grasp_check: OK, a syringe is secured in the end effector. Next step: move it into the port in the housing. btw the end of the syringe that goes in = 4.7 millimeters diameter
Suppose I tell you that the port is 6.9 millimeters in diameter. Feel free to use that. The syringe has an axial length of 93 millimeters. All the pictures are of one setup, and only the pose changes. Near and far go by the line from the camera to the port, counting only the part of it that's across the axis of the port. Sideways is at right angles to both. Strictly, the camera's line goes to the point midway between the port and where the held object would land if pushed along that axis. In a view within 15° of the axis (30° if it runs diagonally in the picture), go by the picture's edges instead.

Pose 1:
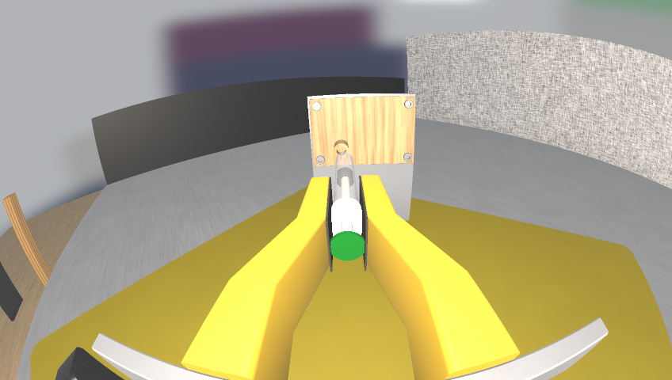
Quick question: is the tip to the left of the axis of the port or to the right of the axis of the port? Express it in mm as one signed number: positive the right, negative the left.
+1.9

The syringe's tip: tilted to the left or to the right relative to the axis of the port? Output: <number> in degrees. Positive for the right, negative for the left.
0

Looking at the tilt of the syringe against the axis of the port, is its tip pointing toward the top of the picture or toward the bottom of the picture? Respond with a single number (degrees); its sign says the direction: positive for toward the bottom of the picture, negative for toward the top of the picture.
-5

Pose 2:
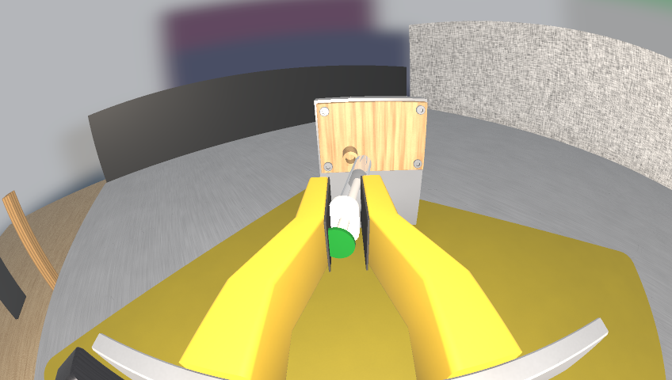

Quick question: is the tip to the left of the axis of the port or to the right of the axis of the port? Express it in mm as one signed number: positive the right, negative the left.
+9.8

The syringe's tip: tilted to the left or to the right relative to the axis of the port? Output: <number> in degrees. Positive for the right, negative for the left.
+11

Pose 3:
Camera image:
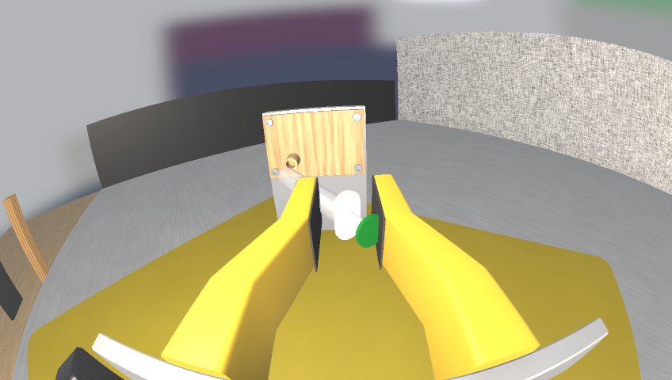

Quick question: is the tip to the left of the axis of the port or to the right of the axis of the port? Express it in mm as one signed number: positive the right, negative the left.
-1.6

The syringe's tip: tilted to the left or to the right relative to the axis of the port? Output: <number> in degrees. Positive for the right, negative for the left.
-34

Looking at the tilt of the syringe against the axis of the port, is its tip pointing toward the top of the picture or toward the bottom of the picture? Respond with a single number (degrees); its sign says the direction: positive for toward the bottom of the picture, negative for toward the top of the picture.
+3

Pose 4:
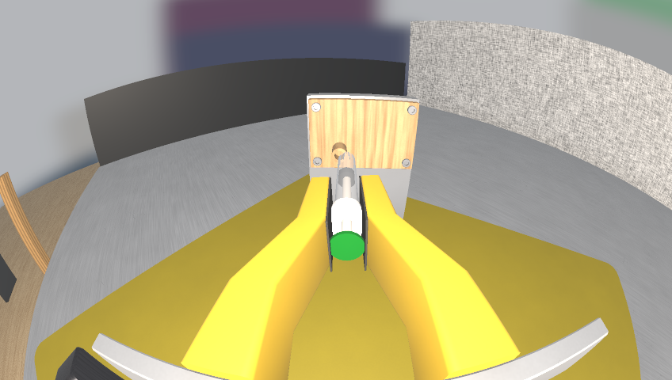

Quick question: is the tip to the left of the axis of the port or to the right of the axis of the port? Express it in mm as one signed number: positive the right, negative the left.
+4.9

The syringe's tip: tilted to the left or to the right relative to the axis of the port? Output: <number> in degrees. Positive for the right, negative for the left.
+1

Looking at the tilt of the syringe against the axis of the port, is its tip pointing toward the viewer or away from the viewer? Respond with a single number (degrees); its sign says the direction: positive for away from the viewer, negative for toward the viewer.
0

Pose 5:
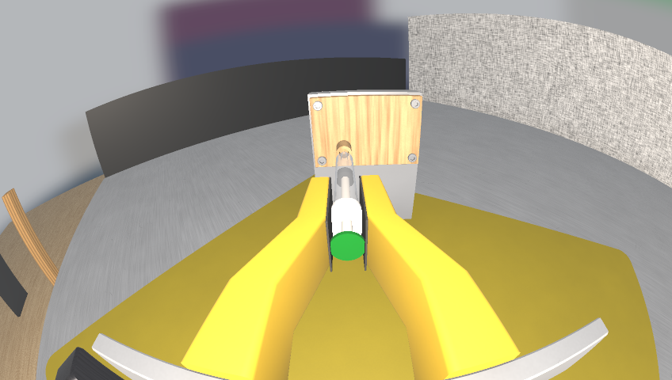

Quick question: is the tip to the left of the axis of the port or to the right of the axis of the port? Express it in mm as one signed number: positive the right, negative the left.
0.0

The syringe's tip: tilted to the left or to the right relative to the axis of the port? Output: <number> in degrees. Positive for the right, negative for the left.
0

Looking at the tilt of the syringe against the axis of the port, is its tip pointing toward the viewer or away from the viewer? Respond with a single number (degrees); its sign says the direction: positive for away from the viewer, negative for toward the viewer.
0

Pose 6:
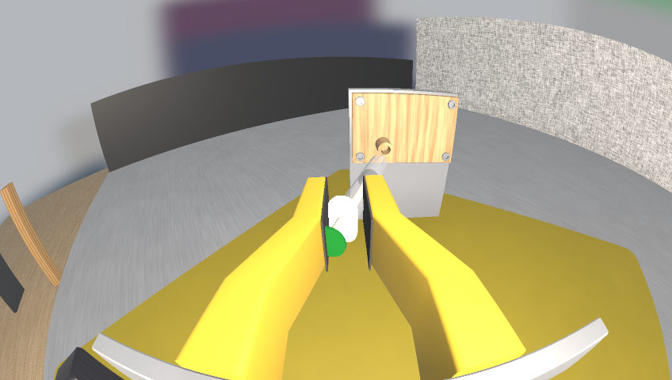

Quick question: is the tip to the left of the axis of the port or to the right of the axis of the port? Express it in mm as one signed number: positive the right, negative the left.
-4.4

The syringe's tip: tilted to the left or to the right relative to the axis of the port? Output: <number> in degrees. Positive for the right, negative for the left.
+18

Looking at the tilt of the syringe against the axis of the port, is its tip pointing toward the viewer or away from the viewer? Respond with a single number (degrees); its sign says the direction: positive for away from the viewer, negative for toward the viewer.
+10

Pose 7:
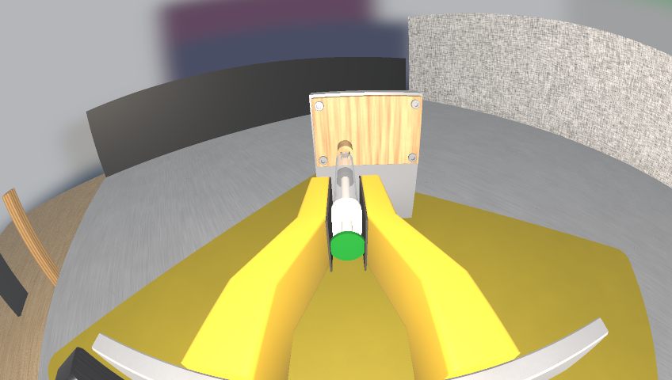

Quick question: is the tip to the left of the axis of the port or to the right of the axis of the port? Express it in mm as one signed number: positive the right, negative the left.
-0.8

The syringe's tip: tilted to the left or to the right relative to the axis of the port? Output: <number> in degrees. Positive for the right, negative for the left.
0

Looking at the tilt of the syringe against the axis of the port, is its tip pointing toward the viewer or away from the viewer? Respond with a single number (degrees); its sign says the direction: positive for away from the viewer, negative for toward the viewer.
0

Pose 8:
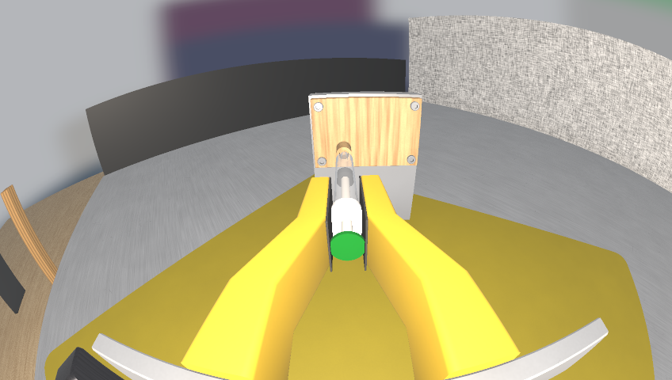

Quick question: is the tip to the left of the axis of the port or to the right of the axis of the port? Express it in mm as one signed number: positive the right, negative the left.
+0.1

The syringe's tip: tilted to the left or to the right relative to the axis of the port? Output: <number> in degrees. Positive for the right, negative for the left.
0

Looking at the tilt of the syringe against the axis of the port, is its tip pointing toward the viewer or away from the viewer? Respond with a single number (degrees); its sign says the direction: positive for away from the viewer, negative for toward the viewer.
0
